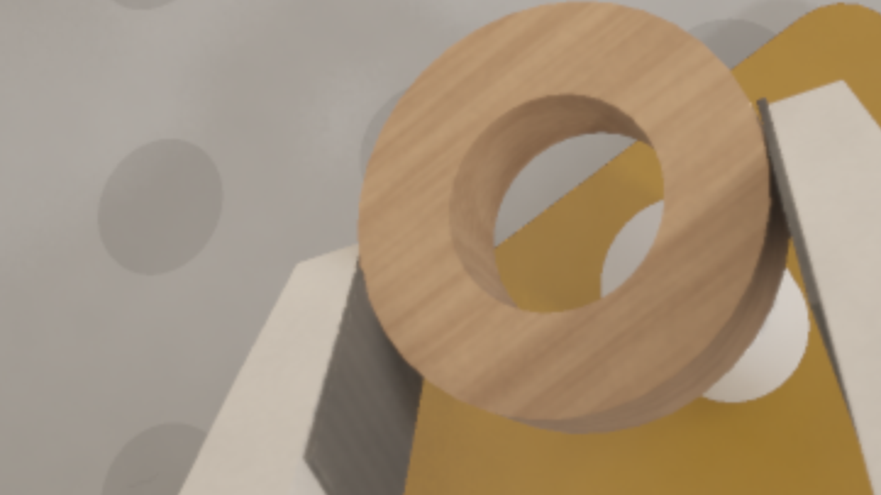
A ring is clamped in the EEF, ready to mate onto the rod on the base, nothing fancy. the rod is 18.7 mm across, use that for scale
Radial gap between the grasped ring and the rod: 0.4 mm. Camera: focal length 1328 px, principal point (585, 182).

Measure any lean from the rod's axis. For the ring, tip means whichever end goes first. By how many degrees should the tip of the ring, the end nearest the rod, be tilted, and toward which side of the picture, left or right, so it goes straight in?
2.5° to the left
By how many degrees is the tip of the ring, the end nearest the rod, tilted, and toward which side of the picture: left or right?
2.5° to the right
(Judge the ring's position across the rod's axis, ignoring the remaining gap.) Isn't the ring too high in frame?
Yes
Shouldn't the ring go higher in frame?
No
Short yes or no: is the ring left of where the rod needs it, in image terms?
Yes
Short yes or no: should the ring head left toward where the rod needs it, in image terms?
No
